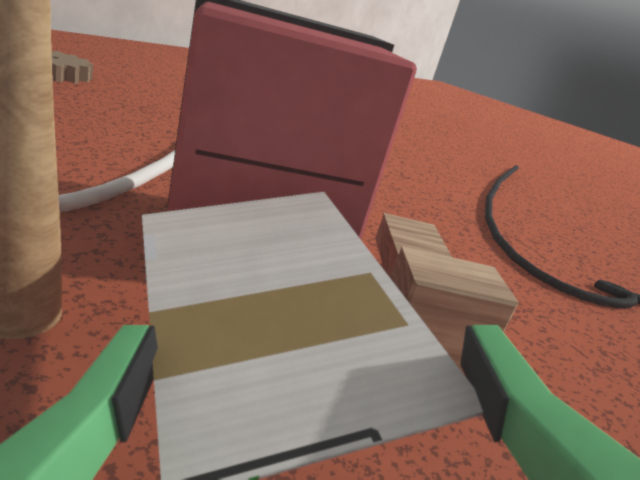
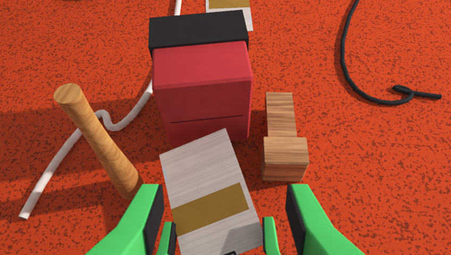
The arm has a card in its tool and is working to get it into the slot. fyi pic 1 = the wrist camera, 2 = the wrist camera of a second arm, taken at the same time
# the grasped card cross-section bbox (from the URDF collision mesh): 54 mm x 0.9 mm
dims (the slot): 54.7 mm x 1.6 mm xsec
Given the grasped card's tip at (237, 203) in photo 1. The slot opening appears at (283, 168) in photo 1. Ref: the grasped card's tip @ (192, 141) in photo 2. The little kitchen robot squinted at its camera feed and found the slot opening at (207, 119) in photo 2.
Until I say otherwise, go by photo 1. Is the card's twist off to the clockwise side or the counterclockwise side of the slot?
counterclockwise
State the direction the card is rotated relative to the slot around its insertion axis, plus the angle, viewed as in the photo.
counterclockwise, 14°
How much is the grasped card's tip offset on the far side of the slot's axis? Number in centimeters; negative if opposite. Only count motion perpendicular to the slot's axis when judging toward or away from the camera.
0.44
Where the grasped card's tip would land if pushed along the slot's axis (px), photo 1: (237, 187)
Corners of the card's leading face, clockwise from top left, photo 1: (147, 213), (319, 192), (319, 194), (147, 216)
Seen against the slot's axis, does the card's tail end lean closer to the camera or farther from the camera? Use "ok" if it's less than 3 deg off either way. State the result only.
Farther
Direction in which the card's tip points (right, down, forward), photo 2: [-0.29, -0.81, 0.51]
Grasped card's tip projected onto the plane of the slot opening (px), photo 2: (191, 127)
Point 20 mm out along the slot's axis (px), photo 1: (289, 192)
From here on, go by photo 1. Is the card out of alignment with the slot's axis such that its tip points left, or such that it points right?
Left
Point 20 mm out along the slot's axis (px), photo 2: (209, 141)
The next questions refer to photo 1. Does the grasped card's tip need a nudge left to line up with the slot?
No
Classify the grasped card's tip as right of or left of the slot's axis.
Left
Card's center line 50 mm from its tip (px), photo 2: (210, 203)
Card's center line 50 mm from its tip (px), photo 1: (281, 309)
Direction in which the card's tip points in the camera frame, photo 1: [-0.31, -0.50, 0.81]
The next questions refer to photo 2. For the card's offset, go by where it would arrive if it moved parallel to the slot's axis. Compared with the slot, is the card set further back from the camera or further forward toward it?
Further back
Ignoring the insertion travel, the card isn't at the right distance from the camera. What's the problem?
It's too far from the camera.
